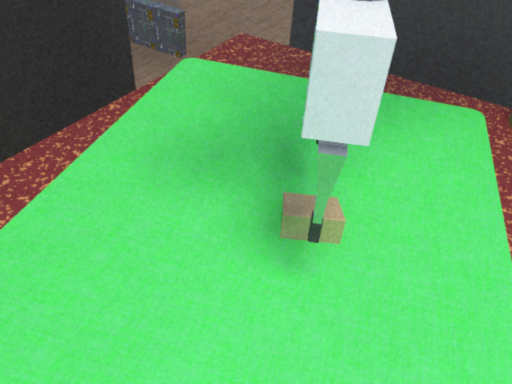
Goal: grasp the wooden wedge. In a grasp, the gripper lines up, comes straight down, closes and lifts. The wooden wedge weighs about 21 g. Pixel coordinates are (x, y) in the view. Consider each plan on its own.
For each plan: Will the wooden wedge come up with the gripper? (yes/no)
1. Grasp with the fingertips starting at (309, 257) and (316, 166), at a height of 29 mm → no
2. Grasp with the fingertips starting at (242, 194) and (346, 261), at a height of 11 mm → no
